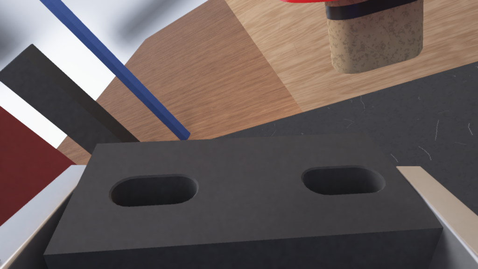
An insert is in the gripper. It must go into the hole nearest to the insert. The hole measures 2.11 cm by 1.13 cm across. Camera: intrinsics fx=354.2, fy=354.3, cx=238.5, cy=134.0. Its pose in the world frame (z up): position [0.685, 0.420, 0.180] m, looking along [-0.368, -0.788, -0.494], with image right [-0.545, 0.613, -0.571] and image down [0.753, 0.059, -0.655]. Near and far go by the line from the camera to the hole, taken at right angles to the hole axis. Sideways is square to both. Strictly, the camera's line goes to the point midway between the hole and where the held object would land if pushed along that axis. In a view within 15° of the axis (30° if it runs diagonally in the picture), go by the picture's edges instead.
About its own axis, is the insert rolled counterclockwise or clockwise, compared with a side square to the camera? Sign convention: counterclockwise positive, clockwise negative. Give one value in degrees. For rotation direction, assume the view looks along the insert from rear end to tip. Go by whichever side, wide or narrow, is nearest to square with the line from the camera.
24.6
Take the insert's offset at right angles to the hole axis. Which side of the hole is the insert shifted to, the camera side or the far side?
The far side, 6 mm.
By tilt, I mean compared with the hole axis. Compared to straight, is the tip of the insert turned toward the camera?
No
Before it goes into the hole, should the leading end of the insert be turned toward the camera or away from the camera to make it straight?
toward
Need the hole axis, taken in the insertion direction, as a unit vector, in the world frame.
[0.48, -0.34, -0.81]
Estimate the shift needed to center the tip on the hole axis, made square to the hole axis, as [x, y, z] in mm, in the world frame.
[5.7, 0.9, 3.0]
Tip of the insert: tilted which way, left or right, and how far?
13.3° to the right
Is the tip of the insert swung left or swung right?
It's swung right.
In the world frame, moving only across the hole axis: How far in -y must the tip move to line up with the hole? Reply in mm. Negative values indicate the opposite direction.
-1
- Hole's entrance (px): (342, 179)
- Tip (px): (376, 59)
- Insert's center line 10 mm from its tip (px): (374, 16)
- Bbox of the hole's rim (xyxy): [303, 166, 383, 193]
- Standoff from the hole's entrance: 31 mm
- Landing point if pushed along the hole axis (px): (354, 168)
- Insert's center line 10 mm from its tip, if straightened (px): (385, 14)
